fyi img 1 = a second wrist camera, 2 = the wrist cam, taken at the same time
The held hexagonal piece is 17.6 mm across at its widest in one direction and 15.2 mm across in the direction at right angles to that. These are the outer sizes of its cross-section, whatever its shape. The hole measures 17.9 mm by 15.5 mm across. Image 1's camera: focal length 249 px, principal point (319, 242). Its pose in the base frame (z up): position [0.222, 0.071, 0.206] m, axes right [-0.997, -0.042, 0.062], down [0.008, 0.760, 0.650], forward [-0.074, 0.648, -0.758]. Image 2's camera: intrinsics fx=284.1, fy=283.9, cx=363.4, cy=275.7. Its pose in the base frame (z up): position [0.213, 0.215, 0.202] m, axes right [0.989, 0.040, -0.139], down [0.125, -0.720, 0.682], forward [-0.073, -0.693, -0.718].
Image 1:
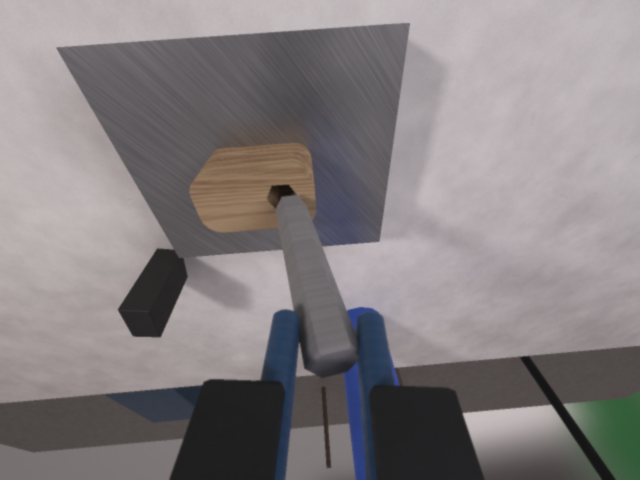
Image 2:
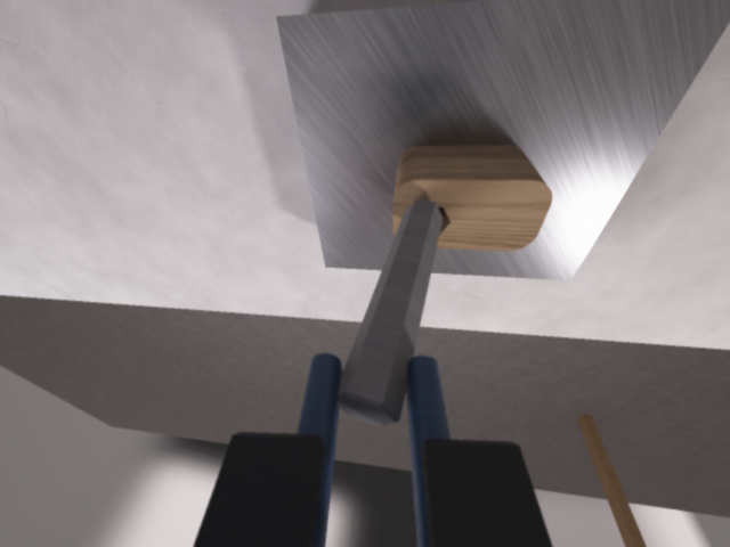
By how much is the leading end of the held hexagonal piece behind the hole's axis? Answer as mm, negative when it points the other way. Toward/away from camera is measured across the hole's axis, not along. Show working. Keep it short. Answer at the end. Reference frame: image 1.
Image 1: tip at (290, 207), hole at (282, 197)
Image 2: tip at (423, 214), hole at (431, 221)
Let g be the gap along the axis, d the offset away from image 1's camera, and s the offset to the right in image 1
s ≈ 5.1 mm
In image 1 it looks 4.7 mm out along the axis: 0.51 g + 0.86 d - 0.03 s = 4.7
In image 2 it looks -3.5 mm out along the axis: 0.54 g - 0.79 d - 0.29 s = -3.5
Solving: g = 2.4 mm, d = 4.2 mm
So: 4.2
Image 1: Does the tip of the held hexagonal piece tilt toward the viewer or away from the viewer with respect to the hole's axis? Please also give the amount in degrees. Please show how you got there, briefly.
Tip at (290, 207)
50 mm back along its center line: (308, 268)
If it were straight, that would be at (287, 274)
The difference has a component of 5.5 px toward the viewer
At about 1.7 px/mm, that's 5.5 / 1.7 = 3.2 mm
Its back end leans asin(3.2 / 50) = 4° that way, so its tip points away from the viewer
So: 4° away
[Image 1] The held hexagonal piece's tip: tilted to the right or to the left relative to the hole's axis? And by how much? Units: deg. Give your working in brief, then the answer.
Tip at (290, 207)
50 mm back along its center line: (308, 268)
If it were straight, that would be at (287, 274)
The difference has a component of 19.5 px to the right
At about 2.46 px/mm, that's 19.5 / 2.46 = 7.9 mm
Its back end leans asin(7.9 / 50) = 9° that way, so its tip points to the left
So: 9° left
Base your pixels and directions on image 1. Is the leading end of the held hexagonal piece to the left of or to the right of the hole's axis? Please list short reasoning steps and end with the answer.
Tip at (290, 207), hole at (282, 197)
Gap along the axis ≈ 2.4 mm
Pushed straight in, it lands at (291, 205)
Its miss has a component of 9.1 px to the right
Scale that way ≈ 1.8 px/mm
Offset = 9.1 / 1.8 = 5.1 mm
So: Right
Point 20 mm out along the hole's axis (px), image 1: (280, 218)
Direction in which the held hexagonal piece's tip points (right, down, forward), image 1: [-0.23, -0.60, 0.77]
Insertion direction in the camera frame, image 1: [-0.06, -0.65, 0.76]
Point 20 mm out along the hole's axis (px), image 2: (432, 247)
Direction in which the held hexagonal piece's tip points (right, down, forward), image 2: [0.30, -0.69, 0.66]
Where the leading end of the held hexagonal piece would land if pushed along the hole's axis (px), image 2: (423, 211)
